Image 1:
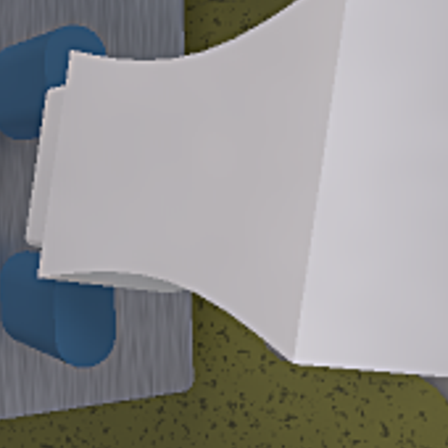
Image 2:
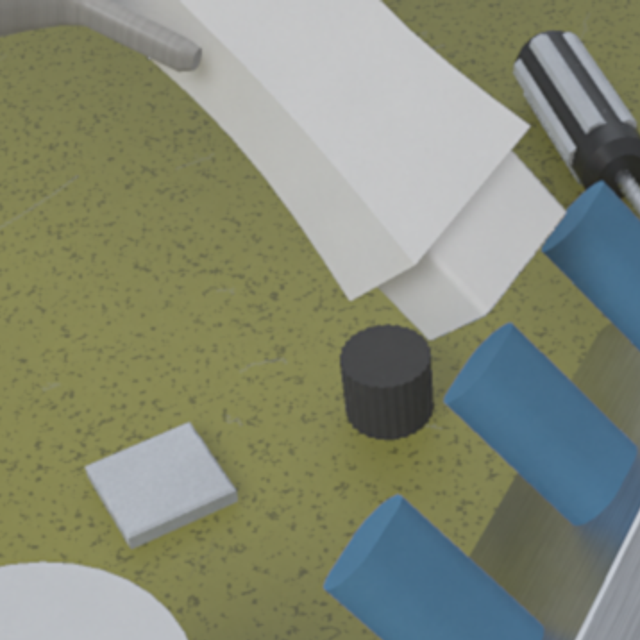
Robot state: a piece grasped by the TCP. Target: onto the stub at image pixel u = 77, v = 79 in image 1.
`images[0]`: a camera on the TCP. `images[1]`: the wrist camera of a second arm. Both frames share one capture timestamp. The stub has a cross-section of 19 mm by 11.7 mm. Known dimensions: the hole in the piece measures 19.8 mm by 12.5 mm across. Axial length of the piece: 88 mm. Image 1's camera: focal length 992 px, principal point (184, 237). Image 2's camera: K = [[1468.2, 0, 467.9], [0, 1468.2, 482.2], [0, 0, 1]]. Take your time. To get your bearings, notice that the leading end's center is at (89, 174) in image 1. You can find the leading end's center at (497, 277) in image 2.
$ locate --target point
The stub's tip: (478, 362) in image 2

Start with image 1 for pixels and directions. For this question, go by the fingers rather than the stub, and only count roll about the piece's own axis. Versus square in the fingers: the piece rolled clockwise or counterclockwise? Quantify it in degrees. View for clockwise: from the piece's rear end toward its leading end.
clockwise, 11°
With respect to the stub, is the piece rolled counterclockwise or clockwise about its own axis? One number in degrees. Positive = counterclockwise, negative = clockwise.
-11
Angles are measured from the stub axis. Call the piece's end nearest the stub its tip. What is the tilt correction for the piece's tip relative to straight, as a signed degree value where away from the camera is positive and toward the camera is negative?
-3°
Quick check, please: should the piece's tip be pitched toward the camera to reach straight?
Yes
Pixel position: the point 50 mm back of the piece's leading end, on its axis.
(227, 177)
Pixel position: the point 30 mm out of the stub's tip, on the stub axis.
(153, 62)
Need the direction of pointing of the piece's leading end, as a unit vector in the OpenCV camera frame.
[-0.43, -0.06, 0.90]
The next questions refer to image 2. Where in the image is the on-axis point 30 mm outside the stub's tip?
(346, 234)
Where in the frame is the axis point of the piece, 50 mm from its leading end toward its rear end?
(289, 52)
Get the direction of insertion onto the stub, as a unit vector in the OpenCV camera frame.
[0.70, 0.66, 0.27]
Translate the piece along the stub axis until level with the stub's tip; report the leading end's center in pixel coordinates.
(520, 299)
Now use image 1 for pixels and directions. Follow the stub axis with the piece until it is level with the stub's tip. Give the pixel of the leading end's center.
(77, 174)
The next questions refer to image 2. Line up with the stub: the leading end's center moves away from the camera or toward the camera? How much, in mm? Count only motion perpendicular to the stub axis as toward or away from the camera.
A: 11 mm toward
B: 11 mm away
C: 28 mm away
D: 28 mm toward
A
